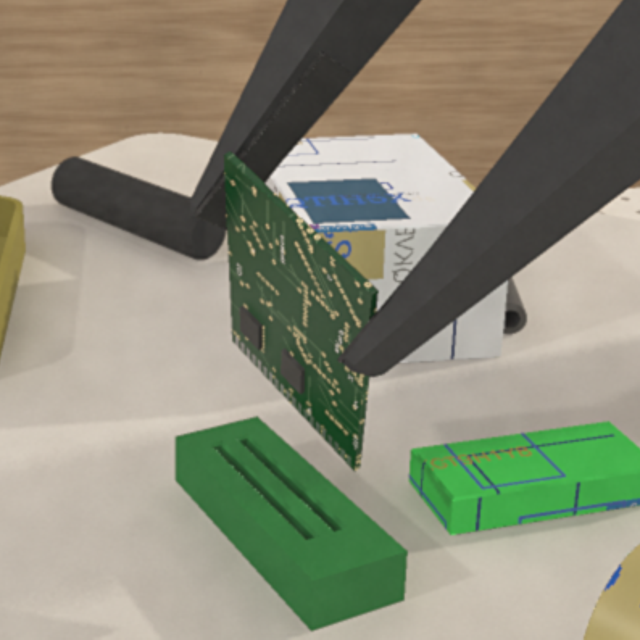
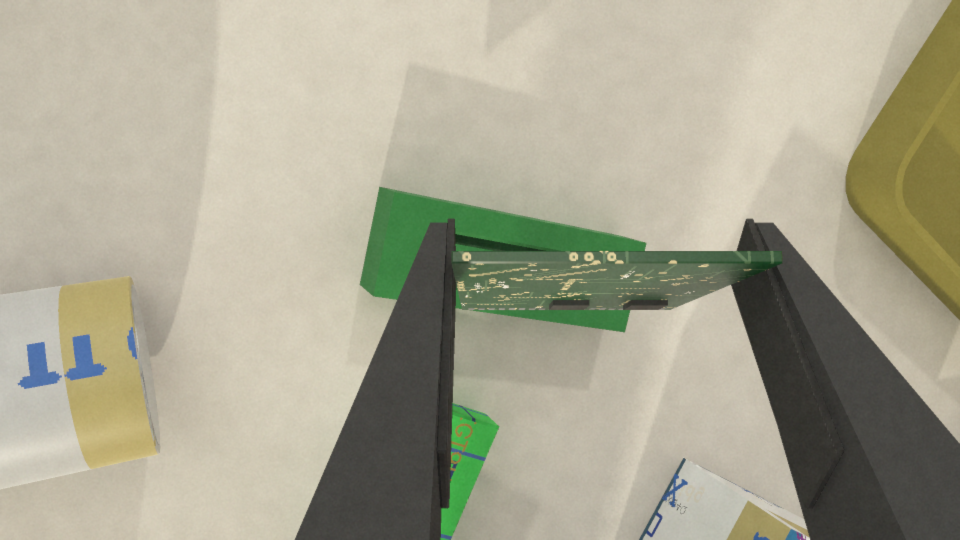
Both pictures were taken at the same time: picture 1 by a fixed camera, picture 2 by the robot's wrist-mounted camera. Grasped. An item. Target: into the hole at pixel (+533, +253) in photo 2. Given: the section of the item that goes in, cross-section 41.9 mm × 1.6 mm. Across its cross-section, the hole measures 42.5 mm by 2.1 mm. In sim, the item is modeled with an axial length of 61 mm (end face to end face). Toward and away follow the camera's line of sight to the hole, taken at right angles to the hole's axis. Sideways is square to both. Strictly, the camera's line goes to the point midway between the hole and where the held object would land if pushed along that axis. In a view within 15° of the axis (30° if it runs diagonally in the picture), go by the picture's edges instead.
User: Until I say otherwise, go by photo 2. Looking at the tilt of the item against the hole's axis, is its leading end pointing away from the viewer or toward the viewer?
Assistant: Away

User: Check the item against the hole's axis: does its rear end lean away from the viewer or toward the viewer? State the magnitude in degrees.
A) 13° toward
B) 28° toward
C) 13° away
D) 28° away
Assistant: B
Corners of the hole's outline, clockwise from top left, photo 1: [212, 444], [221, 442], [315, 535], [306, 537]

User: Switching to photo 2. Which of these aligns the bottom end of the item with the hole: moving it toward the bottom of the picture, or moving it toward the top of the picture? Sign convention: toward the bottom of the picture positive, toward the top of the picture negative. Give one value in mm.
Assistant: -7.6
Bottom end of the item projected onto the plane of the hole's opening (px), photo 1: [291, 479]

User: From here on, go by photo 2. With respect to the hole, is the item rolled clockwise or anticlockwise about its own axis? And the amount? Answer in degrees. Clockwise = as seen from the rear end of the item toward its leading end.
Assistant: 9° anticlockwise

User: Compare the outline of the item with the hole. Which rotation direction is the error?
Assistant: Counterclockwise
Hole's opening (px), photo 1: [260, 487]
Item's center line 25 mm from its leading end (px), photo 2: [581, 291]
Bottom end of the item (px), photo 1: [293, 402]
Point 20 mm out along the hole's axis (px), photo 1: [262, 405]
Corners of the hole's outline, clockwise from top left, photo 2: [447, 232], [614, 263], [611, 272], [445, 242]
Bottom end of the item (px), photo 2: [565, 306]
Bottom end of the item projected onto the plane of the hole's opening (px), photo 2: [525, 286]

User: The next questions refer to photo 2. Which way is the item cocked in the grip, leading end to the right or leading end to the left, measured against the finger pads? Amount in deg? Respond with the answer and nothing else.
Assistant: 0°
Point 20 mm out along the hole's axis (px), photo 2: [577, 270]

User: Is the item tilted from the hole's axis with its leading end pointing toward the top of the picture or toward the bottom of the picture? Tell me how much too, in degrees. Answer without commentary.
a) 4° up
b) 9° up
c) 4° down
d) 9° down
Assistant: d

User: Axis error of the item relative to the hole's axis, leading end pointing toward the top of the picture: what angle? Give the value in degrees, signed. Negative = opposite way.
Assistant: -9
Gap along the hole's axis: 19.0 mm
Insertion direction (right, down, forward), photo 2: [-0.38, -0.19, 0.91]

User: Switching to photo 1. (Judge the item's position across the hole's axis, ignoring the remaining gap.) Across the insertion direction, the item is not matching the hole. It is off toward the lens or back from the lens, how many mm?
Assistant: Back from the lens, 3.8 mm.

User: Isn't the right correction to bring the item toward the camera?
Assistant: Yes
